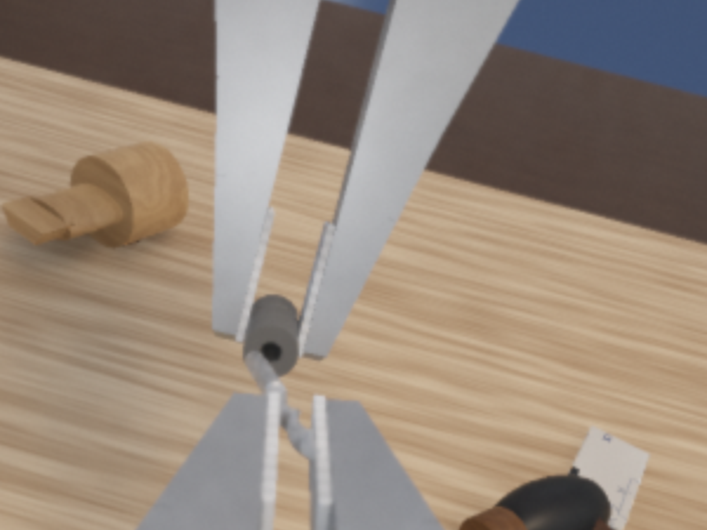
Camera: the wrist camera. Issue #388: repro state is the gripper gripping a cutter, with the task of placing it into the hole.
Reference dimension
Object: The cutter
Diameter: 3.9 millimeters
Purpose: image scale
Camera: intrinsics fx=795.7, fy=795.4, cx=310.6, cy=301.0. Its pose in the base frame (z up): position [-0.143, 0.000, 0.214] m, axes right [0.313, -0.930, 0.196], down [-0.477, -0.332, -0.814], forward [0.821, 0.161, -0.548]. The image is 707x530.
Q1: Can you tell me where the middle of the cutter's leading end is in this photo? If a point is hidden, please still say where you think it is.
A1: [254, 360]
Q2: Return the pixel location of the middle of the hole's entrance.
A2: [270, 352]
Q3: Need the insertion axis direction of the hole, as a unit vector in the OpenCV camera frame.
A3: [-0.02, -0.29, 0.96]
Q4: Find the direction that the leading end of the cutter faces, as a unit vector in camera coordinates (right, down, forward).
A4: [-0.22, -0.17, 0.96]
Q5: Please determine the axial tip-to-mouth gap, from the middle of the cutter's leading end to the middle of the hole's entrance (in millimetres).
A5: 4.2
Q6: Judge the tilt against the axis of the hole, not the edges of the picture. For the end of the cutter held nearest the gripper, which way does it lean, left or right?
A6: right
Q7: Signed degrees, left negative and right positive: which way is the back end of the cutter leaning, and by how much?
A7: +11°
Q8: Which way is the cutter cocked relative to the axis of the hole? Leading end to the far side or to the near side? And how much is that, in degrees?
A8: 8 degrees to the far side
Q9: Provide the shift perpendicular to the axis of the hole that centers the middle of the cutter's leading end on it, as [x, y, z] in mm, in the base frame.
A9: [1.0, -2.9, 0.6]
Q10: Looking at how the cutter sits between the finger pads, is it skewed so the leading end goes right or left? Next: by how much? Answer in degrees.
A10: 11 degrees left
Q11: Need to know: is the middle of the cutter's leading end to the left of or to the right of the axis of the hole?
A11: Left
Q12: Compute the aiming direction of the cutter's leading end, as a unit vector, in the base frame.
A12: [0.80, 0.41, -0.43]
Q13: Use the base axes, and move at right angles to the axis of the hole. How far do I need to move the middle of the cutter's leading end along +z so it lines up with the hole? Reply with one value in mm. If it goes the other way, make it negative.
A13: 0.6
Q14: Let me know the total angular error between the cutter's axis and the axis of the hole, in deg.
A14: 13
